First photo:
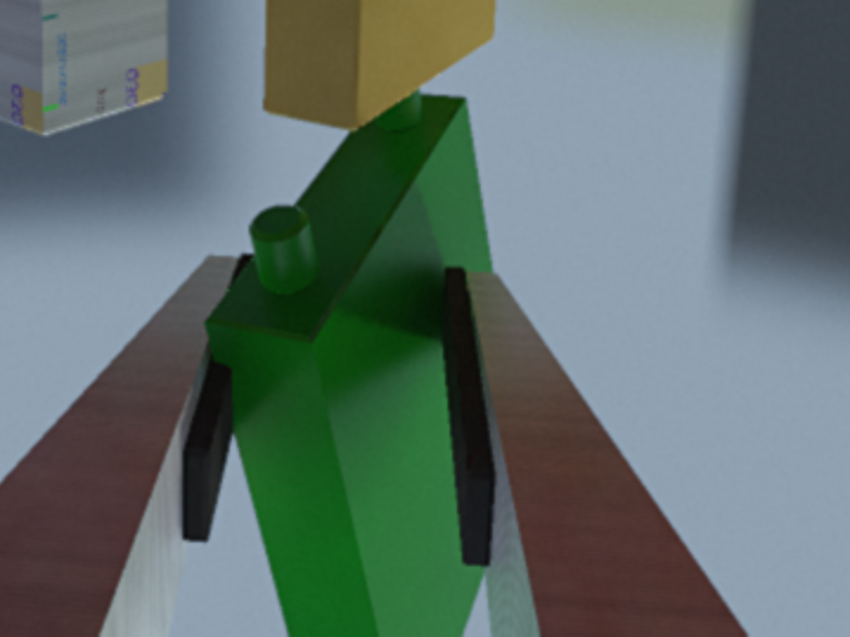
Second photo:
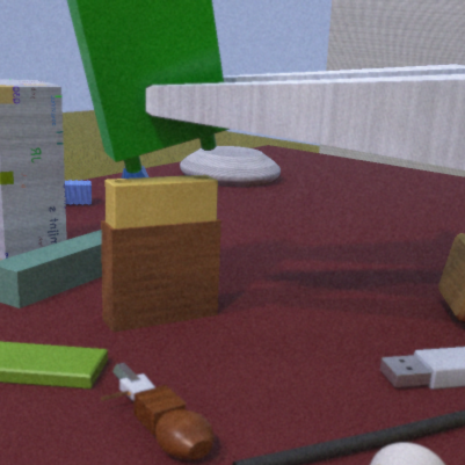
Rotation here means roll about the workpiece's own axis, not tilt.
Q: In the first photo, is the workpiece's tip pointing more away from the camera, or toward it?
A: toward
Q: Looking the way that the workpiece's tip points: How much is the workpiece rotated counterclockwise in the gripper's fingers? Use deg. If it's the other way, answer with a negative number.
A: 22
